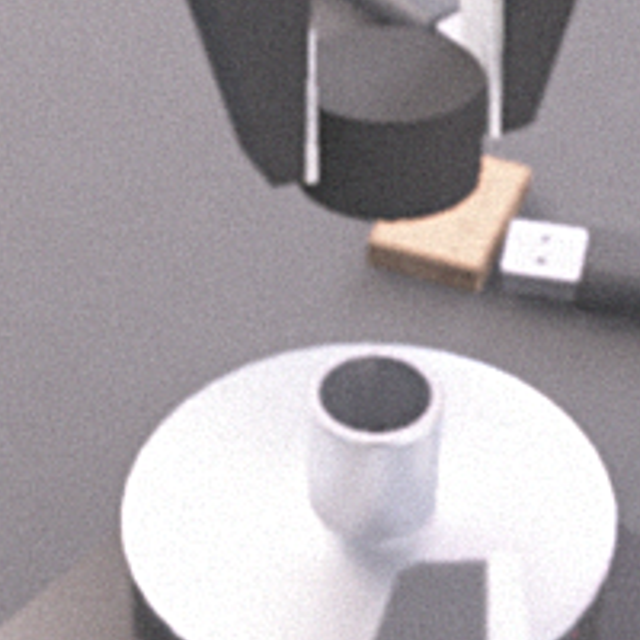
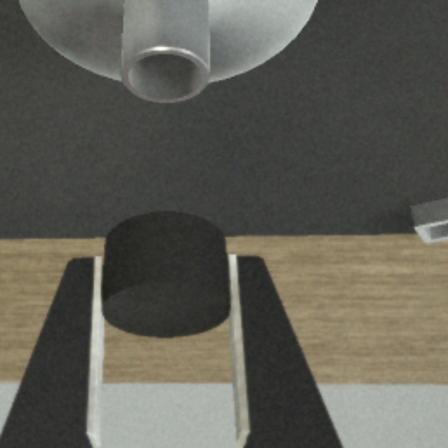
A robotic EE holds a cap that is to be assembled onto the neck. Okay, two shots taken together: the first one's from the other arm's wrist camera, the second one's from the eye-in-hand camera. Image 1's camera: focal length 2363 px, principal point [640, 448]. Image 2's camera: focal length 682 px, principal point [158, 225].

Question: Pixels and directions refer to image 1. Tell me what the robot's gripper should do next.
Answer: Swing the cap's tail end 7.3° towards the camera, pivoting on its leading end. Move the cap 0.7 mm left. Then push it straight on.
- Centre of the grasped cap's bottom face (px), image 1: [388, 174]
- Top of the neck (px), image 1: [375, 393]
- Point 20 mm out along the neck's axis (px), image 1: [379, 263]
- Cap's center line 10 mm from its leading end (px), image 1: [388, 91]
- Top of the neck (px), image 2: [165, 77]
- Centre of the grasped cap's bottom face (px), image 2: [165, 244]
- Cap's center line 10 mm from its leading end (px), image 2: [166, 299]
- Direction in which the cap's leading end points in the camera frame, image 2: [-0.01, -0.84, 0.54]
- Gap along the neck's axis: 32.8 mm
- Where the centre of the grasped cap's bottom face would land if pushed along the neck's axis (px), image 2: [168, 79]
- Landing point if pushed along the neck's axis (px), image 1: [381, 396]
